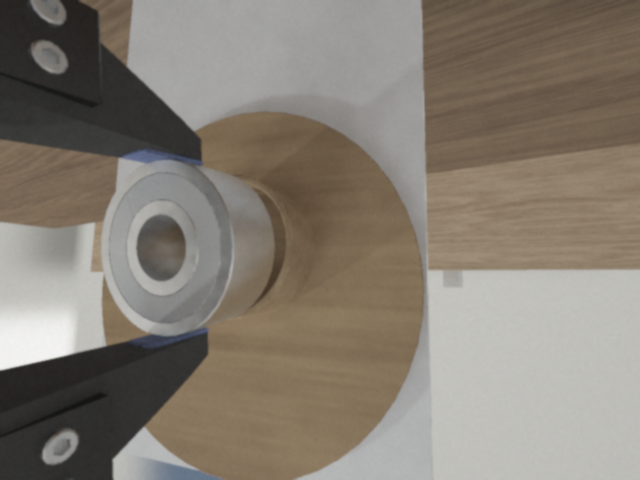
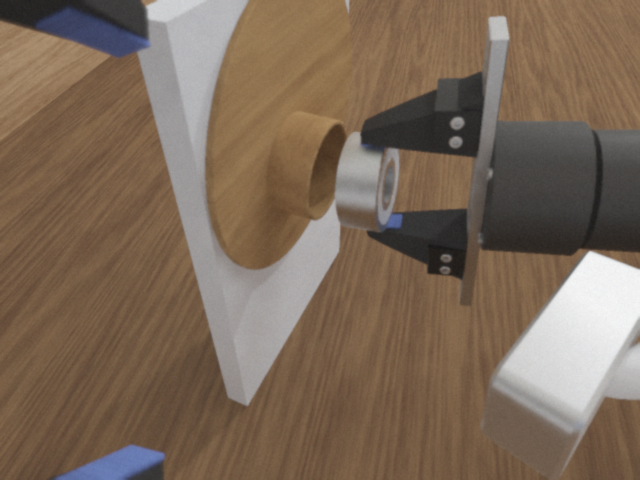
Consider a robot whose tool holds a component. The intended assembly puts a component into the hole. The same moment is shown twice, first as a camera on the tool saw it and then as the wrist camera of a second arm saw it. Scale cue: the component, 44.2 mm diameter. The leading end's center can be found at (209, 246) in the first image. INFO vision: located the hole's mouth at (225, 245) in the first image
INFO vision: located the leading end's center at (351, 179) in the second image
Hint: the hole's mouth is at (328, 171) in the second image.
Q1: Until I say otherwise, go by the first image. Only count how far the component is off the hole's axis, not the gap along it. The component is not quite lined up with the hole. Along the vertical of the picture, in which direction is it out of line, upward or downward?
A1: Downward
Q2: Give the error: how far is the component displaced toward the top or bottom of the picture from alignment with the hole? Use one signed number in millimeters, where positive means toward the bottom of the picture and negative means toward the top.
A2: +1 mm
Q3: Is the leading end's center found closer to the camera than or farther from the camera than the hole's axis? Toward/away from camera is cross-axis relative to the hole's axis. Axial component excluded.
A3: closer
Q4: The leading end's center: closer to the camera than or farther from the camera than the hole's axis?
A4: closer
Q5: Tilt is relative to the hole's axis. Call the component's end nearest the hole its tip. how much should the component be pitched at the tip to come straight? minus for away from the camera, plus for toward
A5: -2°
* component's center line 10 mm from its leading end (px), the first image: (184, 247)
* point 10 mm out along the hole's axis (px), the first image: (206, 242)
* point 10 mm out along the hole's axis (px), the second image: (348, 176)
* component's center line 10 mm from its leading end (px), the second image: (371, 182)
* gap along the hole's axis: 13 mm
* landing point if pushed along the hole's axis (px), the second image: (325, 173)
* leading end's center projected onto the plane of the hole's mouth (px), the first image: (234, 250)
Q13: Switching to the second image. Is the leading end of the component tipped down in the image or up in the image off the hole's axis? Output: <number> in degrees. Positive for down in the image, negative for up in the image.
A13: 8
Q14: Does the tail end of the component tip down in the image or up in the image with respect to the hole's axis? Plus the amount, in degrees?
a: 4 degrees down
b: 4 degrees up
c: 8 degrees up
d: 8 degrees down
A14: c
